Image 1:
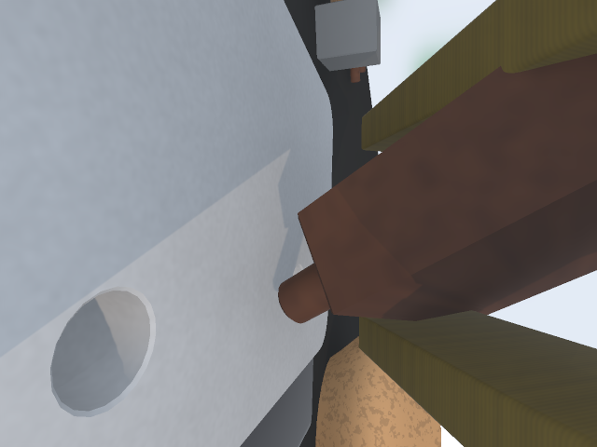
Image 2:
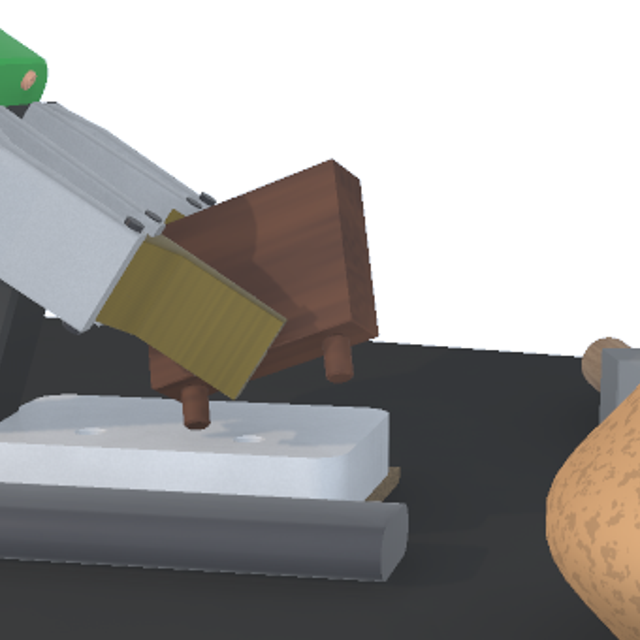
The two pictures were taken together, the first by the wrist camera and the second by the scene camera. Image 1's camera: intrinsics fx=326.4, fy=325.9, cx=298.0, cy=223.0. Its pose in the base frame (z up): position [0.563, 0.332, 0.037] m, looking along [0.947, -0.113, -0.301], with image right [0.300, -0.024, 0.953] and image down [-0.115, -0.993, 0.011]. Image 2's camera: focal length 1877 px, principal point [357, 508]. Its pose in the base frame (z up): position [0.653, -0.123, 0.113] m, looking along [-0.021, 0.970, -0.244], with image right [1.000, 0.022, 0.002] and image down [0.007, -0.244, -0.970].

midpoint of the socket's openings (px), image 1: [249, 301]
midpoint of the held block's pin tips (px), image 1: [357, 310]
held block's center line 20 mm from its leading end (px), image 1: [458, 260]
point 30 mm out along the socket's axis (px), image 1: [536, 328]
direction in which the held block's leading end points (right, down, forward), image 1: [-0.74, 0.52, 0.42]
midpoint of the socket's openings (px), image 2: [168, 435]
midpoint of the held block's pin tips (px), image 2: [267, 402]
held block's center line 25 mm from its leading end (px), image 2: [257, 306]
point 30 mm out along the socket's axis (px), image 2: [165, 311]
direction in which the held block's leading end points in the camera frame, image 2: [0.11, 0.94, -0.33]
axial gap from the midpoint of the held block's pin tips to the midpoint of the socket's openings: 10.0 mm
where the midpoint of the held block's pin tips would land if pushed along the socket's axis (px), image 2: [267, 444]
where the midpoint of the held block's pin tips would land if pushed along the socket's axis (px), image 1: [306, 306]

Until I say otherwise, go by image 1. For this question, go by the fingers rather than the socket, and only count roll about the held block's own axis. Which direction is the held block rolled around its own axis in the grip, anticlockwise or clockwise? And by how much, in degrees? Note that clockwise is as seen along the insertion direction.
15° clockwise

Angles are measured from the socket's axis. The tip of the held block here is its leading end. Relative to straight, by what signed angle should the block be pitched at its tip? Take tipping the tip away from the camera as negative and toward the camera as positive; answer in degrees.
+21°

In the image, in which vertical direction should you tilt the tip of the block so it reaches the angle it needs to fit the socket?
Up

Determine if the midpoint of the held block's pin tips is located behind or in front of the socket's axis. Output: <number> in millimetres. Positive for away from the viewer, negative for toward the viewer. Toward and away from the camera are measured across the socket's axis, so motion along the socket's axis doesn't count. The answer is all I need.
26.3

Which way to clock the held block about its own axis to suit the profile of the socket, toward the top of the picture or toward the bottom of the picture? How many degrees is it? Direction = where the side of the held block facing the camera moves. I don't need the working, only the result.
16° down

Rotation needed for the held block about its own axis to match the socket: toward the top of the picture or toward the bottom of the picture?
down

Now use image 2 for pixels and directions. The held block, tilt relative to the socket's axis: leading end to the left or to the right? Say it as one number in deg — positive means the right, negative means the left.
4
